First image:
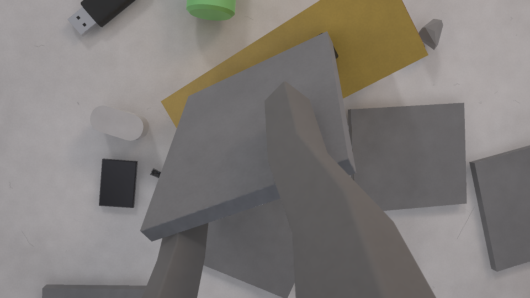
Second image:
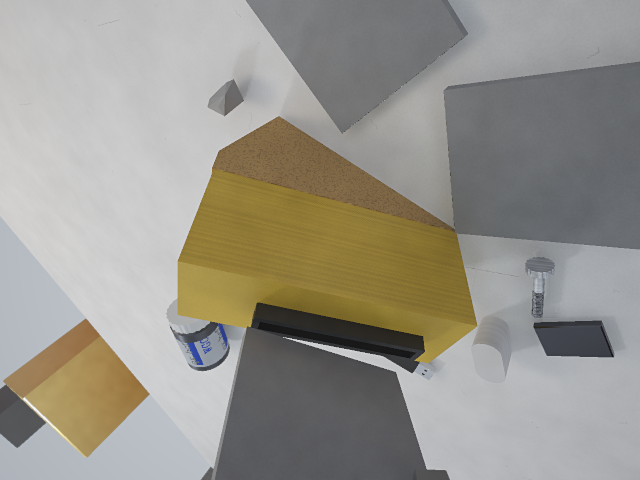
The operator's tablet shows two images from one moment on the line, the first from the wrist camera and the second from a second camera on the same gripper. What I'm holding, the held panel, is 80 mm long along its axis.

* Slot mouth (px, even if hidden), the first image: (257, 87)
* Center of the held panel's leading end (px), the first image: (256, 71)
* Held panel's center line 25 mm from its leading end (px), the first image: (252, 101)
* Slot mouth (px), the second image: (338, 341)
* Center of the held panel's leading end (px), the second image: (322, 354)
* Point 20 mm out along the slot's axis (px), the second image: (337, 387)
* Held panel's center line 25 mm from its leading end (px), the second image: (325, 400)
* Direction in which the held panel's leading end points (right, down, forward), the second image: [-0.05, -0.40, 0.91]
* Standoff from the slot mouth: 4.7 mm
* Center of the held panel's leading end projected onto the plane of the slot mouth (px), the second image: (322, 344)
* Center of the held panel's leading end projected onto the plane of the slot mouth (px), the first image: (260, 69)

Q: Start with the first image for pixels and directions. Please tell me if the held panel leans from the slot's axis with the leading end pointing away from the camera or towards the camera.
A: Away

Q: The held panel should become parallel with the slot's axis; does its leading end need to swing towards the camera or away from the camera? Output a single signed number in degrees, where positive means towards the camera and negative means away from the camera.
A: 5

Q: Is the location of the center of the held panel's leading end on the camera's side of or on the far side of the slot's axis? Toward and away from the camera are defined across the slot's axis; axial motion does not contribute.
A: Camera's side

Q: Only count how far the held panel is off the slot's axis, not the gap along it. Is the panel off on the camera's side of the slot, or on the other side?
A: the camera's side

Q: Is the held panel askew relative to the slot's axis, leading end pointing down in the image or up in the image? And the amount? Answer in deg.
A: 26° up

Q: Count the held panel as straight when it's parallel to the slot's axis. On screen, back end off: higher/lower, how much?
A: Lower, 26°

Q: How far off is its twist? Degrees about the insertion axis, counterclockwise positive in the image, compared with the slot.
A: -6

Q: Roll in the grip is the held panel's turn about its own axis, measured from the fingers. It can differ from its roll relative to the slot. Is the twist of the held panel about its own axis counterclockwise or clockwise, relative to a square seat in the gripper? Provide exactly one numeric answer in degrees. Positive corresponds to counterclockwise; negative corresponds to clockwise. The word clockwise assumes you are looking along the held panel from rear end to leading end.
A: -21
